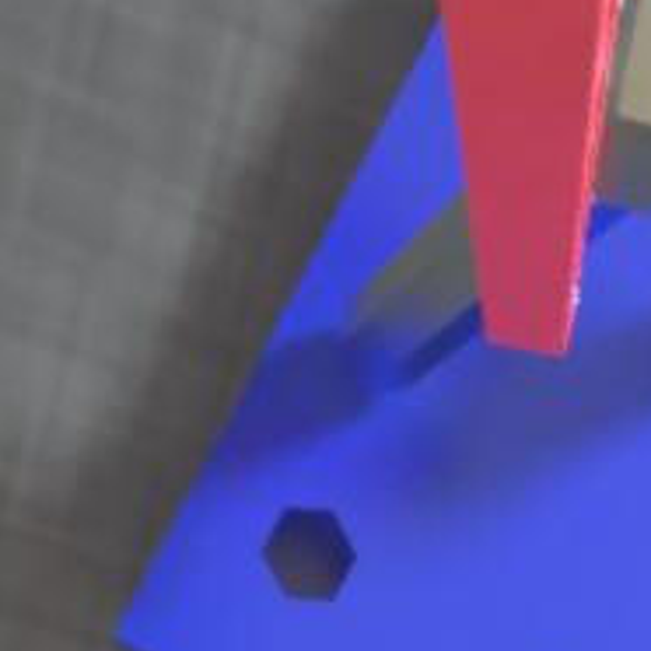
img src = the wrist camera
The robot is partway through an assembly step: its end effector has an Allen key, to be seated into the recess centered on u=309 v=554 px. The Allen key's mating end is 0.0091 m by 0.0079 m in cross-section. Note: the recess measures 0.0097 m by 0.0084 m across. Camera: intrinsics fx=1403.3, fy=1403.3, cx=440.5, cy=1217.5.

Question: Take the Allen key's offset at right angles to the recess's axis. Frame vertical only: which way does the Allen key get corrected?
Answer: Toward the bottom
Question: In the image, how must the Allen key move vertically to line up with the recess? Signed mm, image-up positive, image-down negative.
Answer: -17.8 mm
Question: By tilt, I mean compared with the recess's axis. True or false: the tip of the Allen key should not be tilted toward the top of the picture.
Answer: False
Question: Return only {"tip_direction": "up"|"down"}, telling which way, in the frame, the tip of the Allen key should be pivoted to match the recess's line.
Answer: {"tip_direction": "up"}
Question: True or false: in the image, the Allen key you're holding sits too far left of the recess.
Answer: False
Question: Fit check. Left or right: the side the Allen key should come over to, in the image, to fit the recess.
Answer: Left
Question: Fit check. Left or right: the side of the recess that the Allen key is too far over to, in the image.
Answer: Right
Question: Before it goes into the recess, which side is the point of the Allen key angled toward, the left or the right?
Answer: It's angled toward the left.
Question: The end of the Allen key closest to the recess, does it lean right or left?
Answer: It leans left.
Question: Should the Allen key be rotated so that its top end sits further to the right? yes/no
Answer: no
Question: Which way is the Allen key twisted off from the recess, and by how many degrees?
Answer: Counterclockwise, 13°
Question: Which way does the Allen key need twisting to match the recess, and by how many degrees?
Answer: Clockwise, 13°
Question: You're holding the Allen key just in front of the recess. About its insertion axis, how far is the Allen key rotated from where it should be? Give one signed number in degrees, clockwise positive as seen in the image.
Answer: -13°
